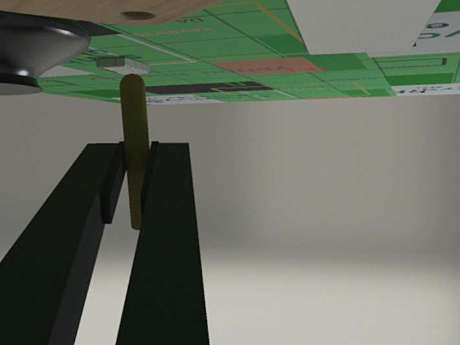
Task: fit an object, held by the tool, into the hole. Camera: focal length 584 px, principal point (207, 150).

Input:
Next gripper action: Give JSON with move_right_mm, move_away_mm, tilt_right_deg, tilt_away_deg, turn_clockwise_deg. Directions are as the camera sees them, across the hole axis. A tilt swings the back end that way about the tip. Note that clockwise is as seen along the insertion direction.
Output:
{"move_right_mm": 1.1, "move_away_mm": 0.0, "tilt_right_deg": -4, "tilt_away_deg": -17, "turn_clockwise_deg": 0}

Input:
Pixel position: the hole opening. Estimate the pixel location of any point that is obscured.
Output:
(136, 15)

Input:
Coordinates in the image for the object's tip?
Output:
(131, 73)

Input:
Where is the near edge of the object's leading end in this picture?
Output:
(131, 74)

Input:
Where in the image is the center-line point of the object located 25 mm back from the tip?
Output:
(140, 189)

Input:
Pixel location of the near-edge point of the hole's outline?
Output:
(136, 12)

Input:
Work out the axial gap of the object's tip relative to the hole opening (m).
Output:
0.0117 m

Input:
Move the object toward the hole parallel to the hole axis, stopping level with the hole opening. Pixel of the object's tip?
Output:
(131, 15)

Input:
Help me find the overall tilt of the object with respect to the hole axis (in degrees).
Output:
17.1°
